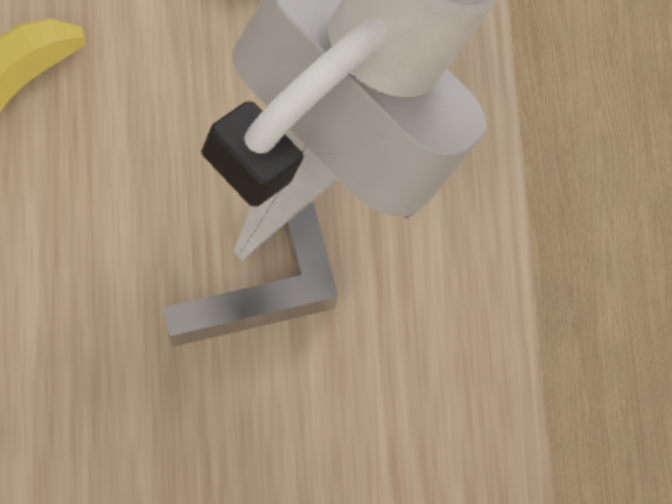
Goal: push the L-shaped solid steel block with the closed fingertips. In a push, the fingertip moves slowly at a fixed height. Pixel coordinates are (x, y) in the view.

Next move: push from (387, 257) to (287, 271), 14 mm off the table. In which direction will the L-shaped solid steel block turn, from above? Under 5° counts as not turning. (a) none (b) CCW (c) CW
a
